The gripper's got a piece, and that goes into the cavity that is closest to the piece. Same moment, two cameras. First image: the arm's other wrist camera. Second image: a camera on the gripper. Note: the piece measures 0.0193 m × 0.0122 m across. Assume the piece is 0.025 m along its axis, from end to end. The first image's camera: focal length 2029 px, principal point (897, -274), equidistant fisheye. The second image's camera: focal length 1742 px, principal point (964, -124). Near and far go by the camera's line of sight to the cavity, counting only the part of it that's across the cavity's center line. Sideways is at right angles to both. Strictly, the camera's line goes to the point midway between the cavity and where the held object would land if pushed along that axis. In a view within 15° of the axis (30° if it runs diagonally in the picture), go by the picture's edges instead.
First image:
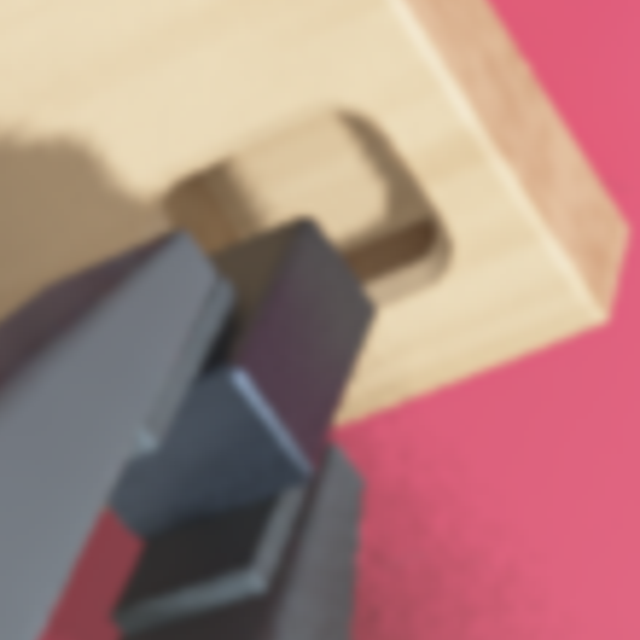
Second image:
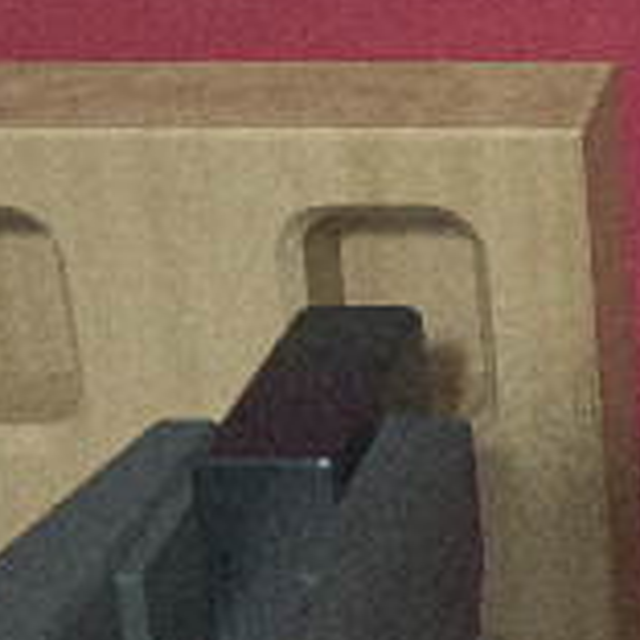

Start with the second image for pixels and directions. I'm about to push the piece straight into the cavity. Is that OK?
Yes. It's lined up and straight, so slide it straight in.
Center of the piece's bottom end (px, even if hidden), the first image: (263, 297)
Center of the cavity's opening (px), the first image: (292, 232)
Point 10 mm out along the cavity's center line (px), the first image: (263, 288)
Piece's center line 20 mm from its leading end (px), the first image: (197, 426)
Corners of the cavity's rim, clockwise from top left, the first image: (140, 202), (348, 108), (448, 260), (240, 345)
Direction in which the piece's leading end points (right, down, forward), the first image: [0.00, -0.29, 0.96]
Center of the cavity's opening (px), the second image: (388, 331)
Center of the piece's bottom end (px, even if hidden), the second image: (368, 392)
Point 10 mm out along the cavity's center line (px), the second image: (356, 387)
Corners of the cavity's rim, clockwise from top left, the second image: (290, 223), (464, 223), (483, 436), (316, 436)
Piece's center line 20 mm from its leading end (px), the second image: (293, 524)
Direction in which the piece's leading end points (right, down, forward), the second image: [0.00, -0.29, 0.96]
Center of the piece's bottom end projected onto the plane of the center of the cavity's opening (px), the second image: (399, 339)
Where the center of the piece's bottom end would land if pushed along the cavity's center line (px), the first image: (291, 243)
